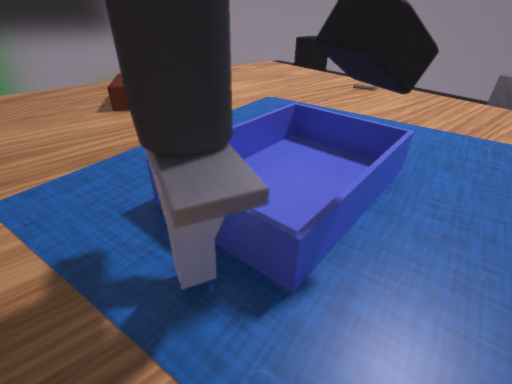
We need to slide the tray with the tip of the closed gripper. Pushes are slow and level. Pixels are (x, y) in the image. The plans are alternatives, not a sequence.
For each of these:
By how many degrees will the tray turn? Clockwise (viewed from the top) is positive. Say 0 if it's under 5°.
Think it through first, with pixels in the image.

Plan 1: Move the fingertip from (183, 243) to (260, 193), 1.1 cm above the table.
Center of mass: (293, 172)
Looking along the push, its line passes 0.1 cm left of the center of mass.
That leaves almost no lever to turn it.
Answer: 0

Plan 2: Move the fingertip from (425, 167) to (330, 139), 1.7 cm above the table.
Center of mass: (293, 172)
Looking along the push, its line passes 7.0 cm right of the center of mass.
Pushing on the right turns it counterclockwise.
Answer: -32

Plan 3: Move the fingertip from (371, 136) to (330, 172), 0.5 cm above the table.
Center of mass: (293, 172)
Looking along the push, its line passes 2.0 cm left of the center of mass.
Pushing on the left turns it clockwise.
Answer: 13

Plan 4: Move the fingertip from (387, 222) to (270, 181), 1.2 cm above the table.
Center of mass: (293, 172)
Looking along the push, its line passes 2.4 cm left of the center of mass.
Pushing on the left turns it clockwise.
Answer: 29

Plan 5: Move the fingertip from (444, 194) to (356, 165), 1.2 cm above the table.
Center of mass: (293, 172)
Looking along the push, its line passes 4.4 cm right of the center of mass.
Pushing on the right turns it counterclockwise.
Answer: -15

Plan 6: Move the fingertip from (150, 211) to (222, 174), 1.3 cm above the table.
Center of mass: (293, 172)
Looking along the push, its line passes 3.7 cm left of the center of mass.
Pushing on the left turns it clockwise.
Answer: 15
